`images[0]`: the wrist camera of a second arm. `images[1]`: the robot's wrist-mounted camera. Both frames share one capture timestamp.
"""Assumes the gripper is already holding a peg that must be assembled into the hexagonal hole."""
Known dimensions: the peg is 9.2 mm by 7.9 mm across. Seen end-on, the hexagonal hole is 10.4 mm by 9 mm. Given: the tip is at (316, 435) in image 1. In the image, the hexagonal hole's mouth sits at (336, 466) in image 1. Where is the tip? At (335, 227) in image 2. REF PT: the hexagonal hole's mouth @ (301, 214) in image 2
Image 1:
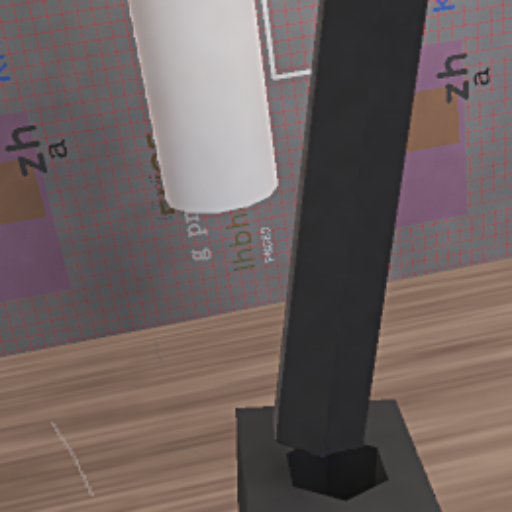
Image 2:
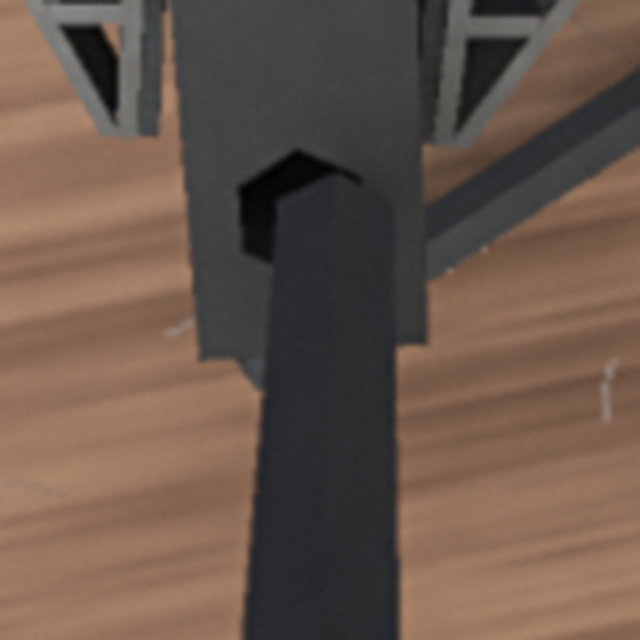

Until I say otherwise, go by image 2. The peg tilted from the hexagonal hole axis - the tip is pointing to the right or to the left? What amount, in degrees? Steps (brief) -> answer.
Tip at (335, 227)
30 mm back along its center line: (326, 496)
If it were straight, that would be at (383, 440)
The difference has a component of 68.4 px to the left
At about 17.94 px/mm, that's 68.4 / 17.94 = 3.8 mm
Its back end leans asin(3.8 / 30) = 7° that way, so its tip points to the right
=> right, 7°
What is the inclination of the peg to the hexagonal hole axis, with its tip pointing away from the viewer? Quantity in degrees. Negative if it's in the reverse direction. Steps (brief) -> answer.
If it were straight, the peg would be seen about 24° from end-on
It's seen about 30° from end-on
Its back end leans 30 - 24 = 6° away from the viewer, so its tip points toward the viewer
=> -6
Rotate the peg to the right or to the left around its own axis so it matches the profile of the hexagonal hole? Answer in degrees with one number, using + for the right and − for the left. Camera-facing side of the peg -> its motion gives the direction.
-4
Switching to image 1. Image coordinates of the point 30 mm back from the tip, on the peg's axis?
(358, 104)
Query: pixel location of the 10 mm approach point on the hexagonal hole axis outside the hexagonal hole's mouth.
(339, 375)
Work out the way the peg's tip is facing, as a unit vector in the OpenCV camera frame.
[-0.11, 0.94, 0.32]
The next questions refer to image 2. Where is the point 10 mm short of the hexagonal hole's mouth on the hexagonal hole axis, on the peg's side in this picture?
(312, 272)
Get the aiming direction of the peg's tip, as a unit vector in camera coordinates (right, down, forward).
[0.10, -0.46, 0.88]
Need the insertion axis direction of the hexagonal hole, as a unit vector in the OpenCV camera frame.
[0.00, -0.35, 0.94]
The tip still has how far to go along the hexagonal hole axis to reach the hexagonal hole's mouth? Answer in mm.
4.1 mm
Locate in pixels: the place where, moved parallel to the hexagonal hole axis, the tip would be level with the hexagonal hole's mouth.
(330, 204)
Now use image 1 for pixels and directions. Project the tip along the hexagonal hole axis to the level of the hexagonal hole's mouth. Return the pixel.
(315, 471)
